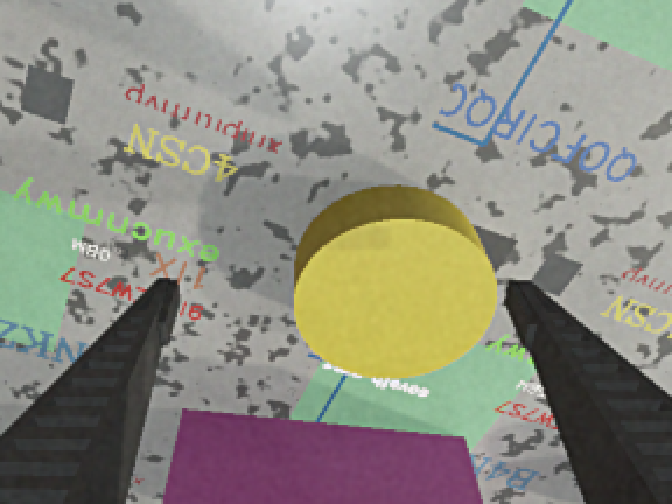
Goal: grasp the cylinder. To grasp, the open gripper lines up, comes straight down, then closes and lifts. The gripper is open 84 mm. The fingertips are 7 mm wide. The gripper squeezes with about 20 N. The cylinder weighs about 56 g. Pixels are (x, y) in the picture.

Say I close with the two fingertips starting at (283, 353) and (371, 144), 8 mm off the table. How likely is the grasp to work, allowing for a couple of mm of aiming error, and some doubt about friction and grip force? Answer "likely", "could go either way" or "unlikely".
unlikely
